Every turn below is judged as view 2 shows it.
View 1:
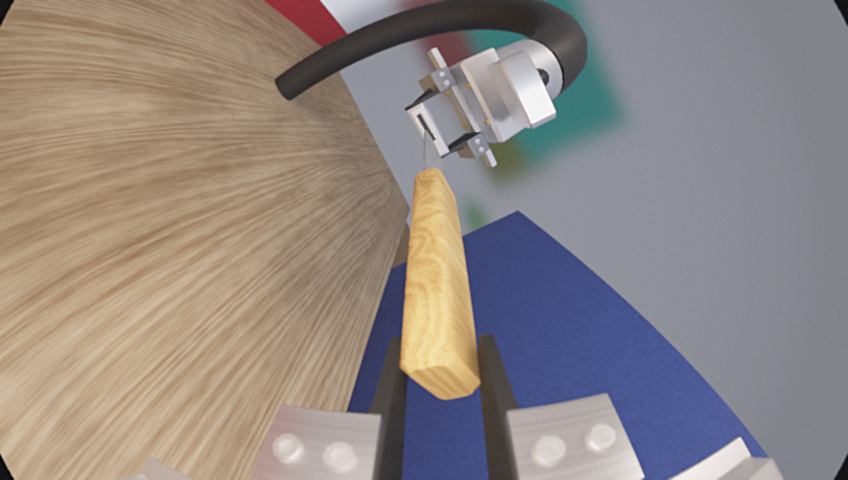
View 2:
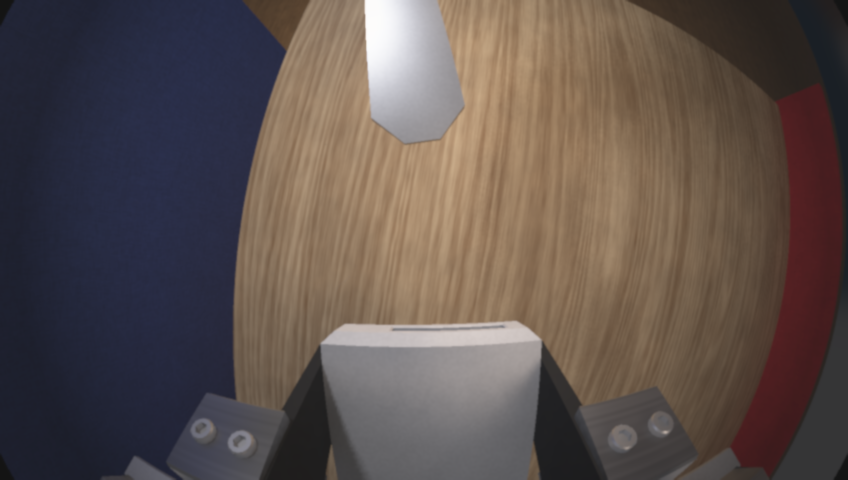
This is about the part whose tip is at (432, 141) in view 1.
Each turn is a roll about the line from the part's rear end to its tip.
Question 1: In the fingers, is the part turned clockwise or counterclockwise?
clockwise
